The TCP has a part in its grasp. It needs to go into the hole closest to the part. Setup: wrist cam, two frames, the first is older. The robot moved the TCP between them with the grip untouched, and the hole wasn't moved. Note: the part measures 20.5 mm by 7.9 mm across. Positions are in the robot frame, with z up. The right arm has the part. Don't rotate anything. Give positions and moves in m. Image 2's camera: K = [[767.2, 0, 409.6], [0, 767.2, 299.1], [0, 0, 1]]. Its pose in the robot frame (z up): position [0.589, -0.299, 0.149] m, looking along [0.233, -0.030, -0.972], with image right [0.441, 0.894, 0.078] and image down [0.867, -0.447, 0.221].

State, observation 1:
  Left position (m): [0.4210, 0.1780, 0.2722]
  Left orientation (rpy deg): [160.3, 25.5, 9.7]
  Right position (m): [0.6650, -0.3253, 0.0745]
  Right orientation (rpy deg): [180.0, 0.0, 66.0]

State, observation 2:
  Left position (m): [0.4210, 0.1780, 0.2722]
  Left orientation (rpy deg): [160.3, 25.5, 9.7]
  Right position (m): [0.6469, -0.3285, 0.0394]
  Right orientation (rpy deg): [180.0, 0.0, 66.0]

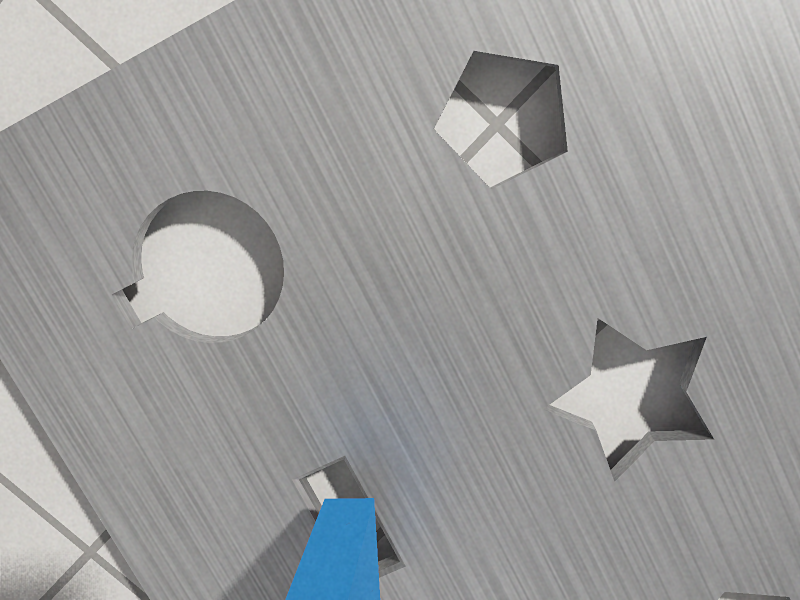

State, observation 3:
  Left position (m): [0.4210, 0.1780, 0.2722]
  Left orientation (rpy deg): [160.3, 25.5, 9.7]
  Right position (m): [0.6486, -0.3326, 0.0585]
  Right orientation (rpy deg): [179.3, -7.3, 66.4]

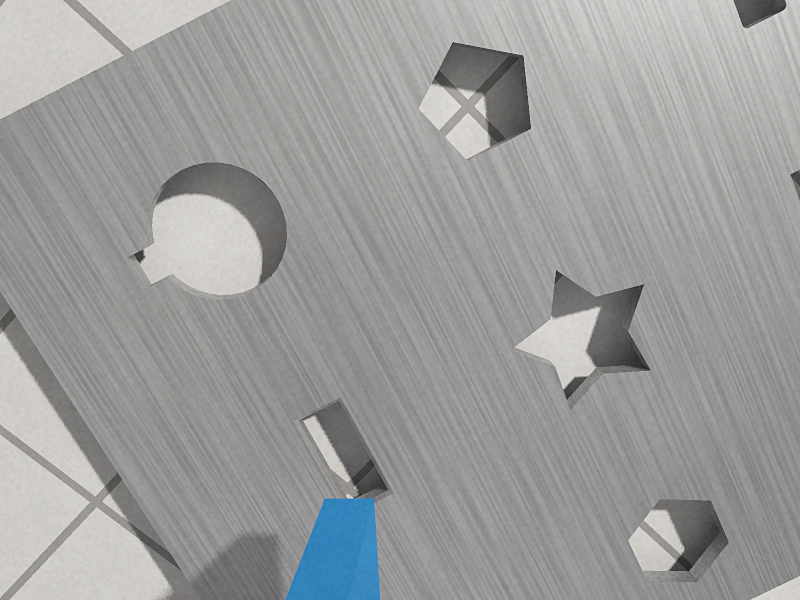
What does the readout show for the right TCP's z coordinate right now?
0.0585 m
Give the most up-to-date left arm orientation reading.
[160.3, 25.5, 9.7]
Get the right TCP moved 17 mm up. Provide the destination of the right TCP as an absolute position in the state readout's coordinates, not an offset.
[0.6486, -0.3326, 0.0755]
